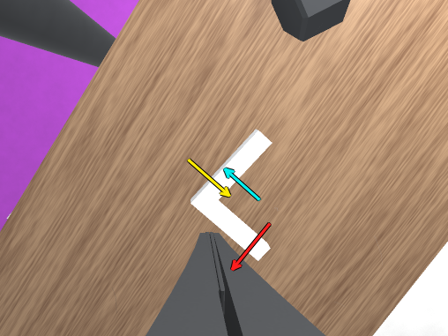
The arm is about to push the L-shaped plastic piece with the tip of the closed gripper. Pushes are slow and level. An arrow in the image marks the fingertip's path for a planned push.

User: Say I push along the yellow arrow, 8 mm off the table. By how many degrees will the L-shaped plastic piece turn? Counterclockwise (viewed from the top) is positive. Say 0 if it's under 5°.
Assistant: 0
